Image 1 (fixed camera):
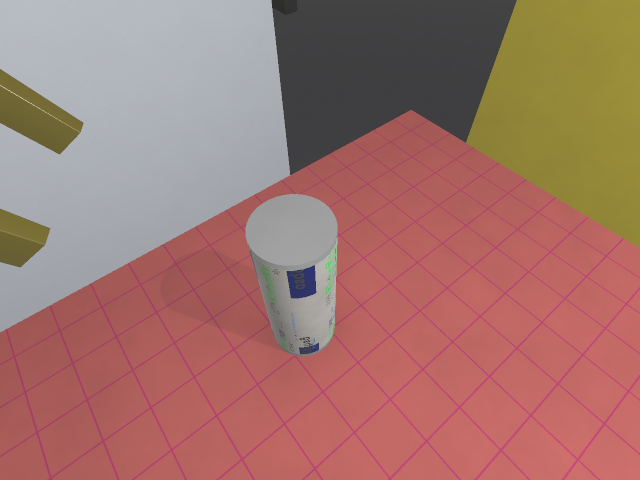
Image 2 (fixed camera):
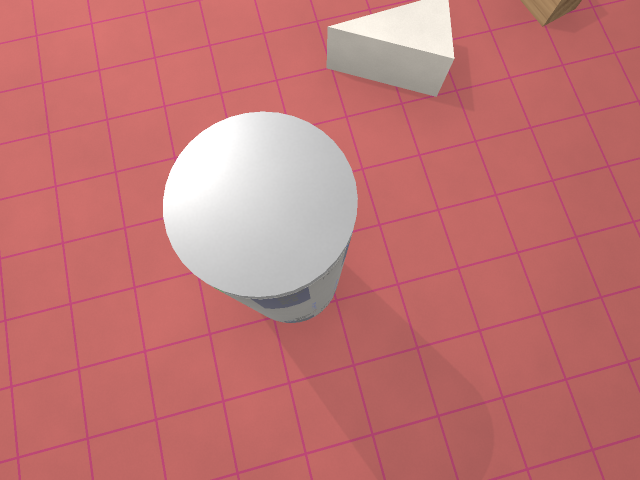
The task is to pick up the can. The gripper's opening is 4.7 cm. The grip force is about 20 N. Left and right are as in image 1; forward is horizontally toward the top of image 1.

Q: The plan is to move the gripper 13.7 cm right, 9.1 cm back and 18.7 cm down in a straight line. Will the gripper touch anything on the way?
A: No.
